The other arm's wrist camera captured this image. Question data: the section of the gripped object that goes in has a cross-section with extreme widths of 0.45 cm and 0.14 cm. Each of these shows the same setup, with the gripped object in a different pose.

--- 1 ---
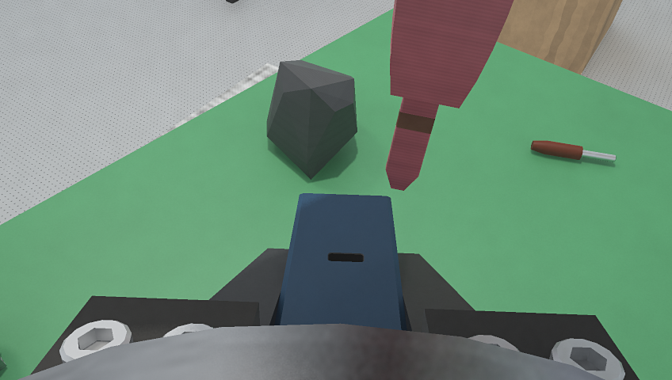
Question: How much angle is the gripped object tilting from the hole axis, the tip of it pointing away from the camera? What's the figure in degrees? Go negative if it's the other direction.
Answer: -2
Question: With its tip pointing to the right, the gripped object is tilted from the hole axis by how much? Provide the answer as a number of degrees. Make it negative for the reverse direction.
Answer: -8
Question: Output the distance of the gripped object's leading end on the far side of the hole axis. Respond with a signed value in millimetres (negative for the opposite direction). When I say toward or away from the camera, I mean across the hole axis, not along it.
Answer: 4.9
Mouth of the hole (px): (345, 257)
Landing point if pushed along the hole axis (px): (392, 240)
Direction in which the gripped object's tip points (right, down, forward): [-0.17, 0.86, 0.48]

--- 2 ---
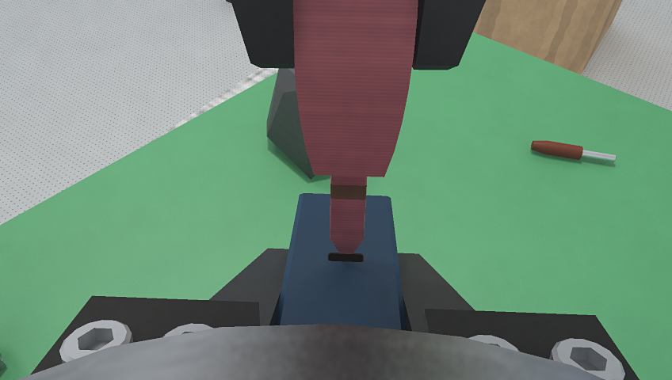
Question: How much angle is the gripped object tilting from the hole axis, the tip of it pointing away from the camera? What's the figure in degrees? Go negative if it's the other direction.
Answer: 0
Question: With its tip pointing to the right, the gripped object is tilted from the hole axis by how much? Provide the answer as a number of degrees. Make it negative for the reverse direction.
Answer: 0
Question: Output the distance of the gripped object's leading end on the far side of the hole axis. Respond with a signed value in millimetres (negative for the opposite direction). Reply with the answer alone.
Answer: -0.1
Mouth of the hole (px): (345, 257)
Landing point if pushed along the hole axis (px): (346, 257)
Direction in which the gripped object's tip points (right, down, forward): [-0.02, 0.87, 0.50]
